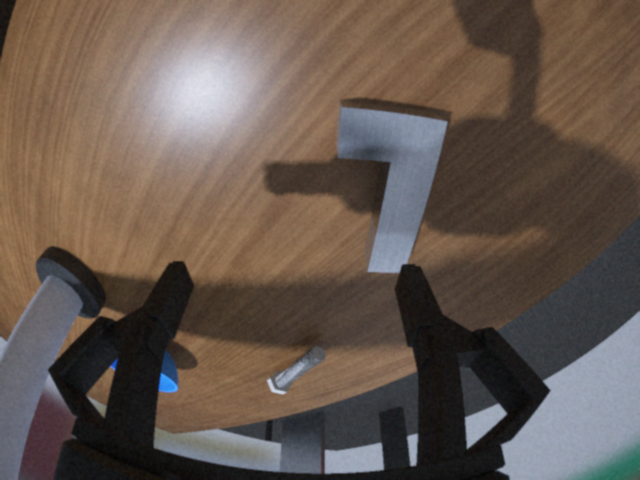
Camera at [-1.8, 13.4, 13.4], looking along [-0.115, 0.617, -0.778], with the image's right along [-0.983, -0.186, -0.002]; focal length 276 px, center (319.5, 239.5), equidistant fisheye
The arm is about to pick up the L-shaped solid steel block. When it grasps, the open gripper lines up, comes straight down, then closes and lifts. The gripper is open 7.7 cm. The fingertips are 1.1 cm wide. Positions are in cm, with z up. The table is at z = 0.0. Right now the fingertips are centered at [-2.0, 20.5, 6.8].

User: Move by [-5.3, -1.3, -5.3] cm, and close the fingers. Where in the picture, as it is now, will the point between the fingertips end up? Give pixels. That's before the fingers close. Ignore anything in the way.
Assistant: [407, 195]

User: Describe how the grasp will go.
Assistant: It's held firmly, and lifts cleanly.

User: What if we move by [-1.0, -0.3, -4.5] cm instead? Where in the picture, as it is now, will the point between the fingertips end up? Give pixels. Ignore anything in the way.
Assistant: [320, 205]

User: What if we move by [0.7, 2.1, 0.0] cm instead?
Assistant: [266, 308]

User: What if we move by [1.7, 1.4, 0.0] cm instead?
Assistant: [242, 295]

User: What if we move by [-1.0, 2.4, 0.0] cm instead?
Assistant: [307, 319]

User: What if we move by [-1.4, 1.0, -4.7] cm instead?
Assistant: [322, 227]

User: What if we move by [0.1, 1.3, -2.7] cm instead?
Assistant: [289, 254]

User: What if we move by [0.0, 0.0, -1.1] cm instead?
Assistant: [292, 256]
